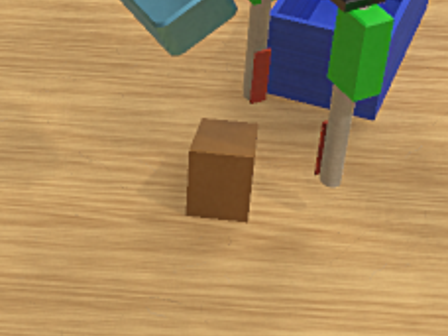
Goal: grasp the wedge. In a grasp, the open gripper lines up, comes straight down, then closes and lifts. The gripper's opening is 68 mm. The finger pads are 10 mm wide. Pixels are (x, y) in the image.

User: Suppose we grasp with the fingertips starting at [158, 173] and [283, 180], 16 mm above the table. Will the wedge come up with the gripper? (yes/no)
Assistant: yes
